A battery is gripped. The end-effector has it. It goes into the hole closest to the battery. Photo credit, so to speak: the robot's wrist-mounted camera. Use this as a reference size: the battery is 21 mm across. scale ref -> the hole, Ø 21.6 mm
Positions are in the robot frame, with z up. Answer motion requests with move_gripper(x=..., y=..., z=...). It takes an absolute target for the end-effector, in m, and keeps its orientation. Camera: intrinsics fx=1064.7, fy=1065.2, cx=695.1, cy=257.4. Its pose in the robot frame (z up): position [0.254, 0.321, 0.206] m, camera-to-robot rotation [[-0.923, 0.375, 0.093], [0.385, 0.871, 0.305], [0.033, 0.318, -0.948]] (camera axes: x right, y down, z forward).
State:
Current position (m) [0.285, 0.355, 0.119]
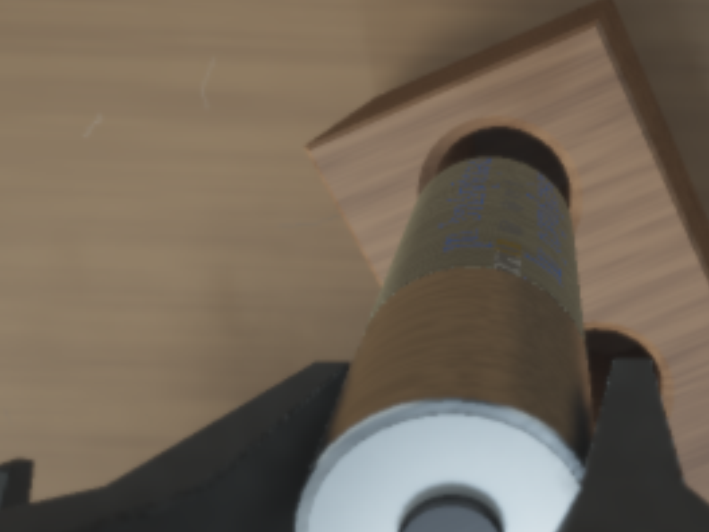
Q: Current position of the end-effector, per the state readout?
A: [0.285, 0.355, 0.119]
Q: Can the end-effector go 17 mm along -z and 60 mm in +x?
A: move_gripper(x=0.345, y=0.355, z=0.102)
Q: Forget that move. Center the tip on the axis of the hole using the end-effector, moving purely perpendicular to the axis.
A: move_gripper(x=0.289, y=0.356, z=0.119)
